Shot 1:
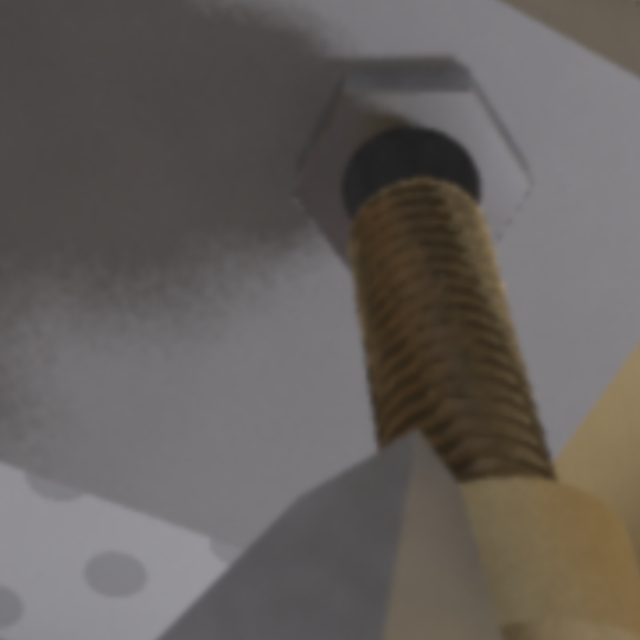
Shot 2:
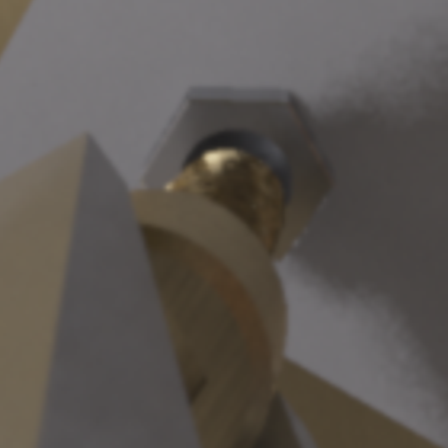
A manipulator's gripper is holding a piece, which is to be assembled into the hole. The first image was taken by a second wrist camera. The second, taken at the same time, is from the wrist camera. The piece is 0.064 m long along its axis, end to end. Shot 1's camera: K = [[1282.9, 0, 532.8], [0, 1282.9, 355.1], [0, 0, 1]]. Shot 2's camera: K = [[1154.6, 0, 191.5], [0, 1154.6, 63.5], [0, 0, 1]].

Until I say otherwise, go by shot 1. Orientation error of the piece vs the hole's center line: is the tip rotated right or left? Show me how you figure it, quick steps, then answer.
Tip at [417, 235]
50 mm back along its center line: [489, 587]
If it were straight, that would be at [430, 521]
The difference has a component of 58.7 px right
At about 12.29 px/mm, that's 58.7 / 12.29 = 4.8 mm
Its tail end leans asin(4.8 / 50) = 6° that way, so its tip points left
Answer: left
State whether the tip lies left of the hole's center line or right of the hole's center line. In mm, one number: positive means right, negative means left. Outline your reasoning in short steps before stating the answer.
Tip at [417, 235], hole at [412, 191]
Gap along the axis ≈ 10.3 mm
Pushed straight in, it lands at [416, 195]
Its miss has a component of 3.6 px right
Scale that way ≈ 8.46 px/mm
Offset = 3.6 / 8.46 = 0.4 mm
Answer: 0.4
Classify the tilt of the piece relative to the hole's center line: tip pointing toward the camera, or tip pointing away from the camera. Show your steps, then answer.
If it were straight, the piece would be seen about 27° from end-on
It's seen about 37° from end-on
Its tail end leans 37 - 27 = 10° away from the camera, so its tip points toward the camera
Answer: toward
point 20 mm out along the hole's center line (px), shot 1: [415, 272]
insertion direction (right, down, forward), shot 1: [-0.10, -0.53, 0.84]
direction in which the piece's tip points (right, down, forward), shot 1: [-0.19, -0.66, 0.73]
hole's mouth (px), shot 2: [236, 183]
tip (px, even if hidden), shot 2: [230, 205]
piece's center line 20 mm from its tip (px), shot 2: [207, 241]
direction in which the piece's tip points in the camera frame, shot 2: [0.17, -0.09, 0.98]
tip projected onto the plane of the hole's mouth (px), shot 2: [233, 178]
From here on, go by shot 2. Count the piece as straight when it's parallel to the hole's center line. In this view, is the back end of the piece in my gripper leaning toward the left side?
Yes
